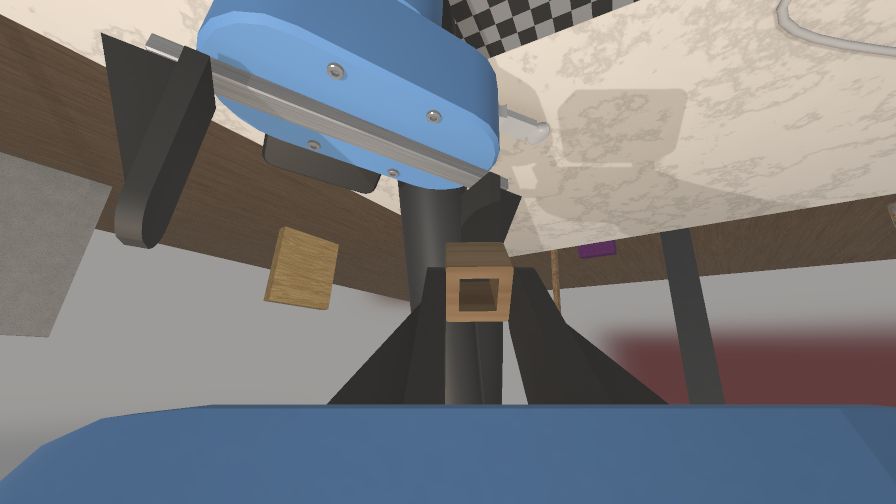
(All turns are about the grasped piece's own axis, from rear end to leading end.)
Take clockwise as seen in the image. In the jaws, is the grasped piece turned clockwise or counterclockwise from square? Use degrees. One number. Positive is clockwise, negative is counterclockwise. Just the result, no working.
0
